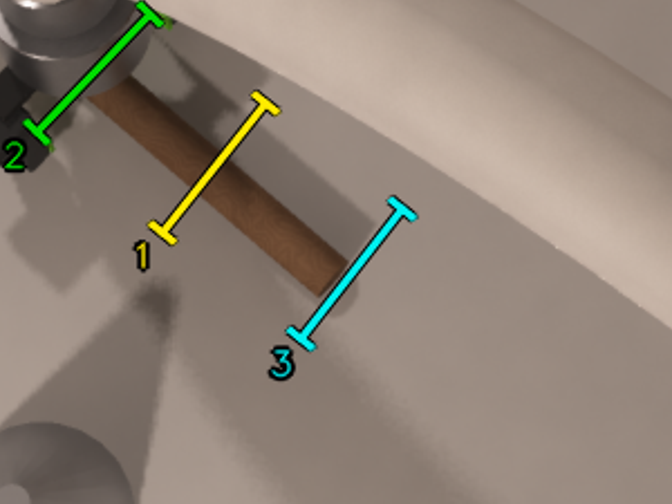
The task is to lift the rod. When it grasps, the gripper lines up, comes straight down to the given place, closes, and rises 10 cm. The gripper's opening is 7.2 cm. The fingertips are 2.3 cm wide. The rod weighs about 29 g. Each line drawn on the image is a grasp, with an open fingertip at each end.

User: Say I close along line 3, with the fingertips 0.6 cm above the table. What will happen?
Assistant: It's held firmly, and lifts cleanly.
